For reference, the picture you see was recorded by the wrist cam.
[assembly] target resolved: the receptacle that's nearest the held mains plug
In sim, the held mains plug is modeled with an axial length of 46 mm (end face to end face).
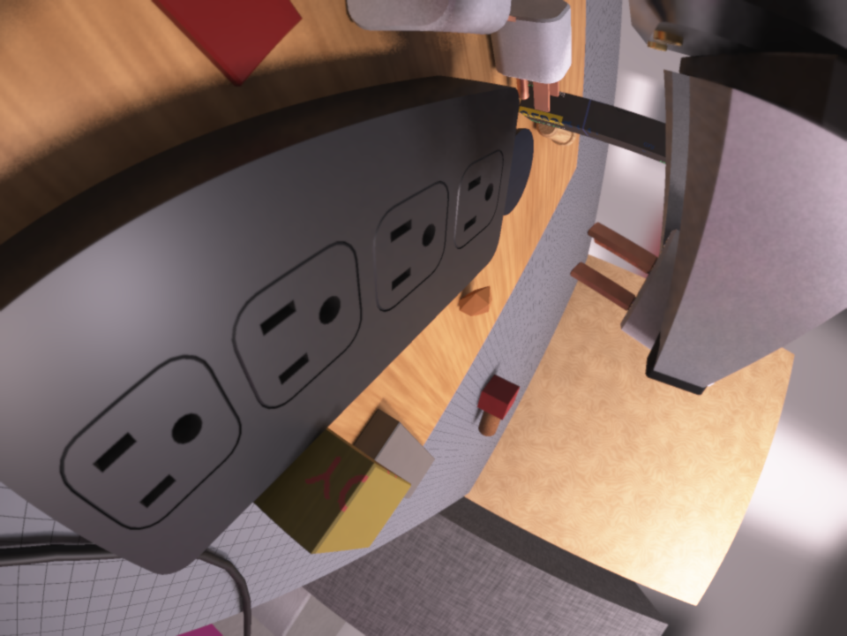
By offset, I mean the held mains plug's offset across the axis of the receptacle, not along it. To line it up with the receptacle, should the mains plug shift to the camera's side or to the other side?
the other side
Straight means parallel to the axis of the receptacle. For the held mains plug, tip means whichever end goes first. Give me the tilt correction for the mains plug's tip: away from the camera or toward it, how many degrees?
Toward the camera, 5°
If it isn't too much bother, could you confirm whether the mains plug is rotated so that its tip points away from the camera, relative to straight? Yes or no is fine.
Yes
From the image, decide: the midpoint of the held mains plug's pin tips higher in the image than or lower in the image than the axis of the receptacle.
Lower
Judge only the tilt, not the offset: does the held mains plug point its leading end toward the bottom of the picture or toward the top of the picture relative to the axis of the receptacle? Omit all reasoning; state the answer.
Up
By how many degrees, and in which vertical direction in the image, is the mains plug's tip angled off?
8° up
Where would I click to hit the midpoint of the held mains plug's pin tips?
x=589, y=241
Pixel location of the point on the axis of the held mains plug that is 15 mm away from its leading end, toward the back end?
x=638, y=270
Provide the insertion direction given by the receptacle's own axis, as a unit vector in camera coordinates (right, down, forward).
[-0.83, -0.40, 0.39]
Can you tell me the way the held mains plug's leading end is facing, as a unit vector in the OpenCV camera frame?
[-0.74, -0.53, 0.41]
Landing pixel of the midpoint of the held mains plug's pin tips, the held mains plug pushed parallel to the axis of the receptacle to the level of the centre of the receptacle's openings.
x=476, y=200
